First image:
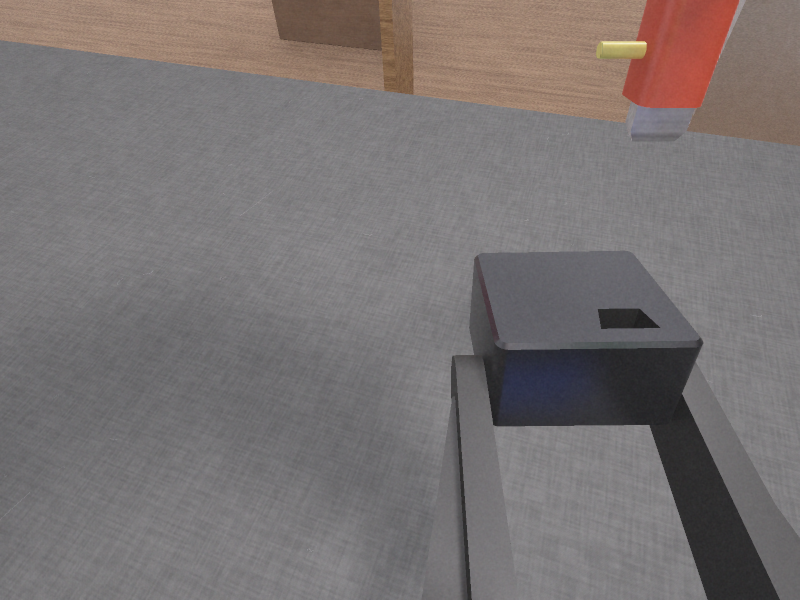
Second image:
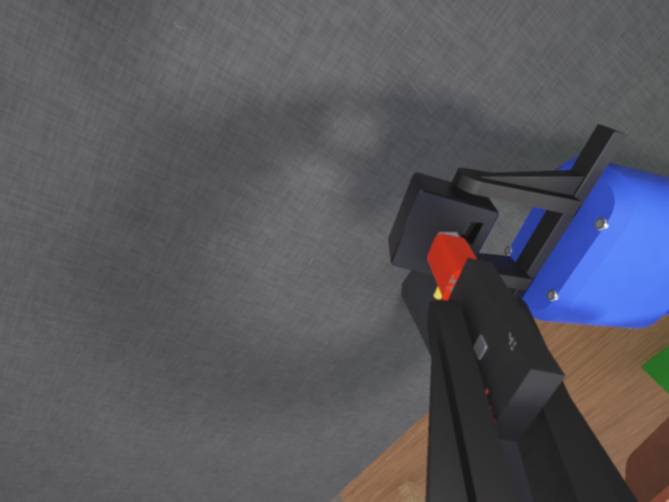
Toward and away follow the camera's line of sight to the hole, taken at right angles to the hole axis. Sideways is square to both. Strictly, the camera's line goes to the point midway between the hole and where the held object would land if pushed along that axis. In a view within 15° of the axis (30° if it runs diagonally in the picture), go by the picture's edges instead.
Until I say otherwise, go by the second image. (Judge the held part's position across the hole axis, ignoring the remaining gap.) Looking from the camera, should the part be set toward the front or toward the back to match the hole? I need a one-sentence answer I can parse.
It should be set toward the back.
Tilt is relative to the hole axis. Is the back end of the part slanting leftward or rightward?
It slants rightward.
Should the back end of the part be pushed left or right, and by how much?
Left, 3°
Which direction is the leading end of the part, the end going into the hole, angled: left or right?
left
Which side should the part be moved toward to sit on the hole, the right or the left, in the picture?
right
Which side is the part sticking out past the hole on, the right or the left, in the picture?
left
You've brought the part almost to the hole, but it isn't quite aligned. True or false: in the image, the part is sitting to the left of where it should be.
True
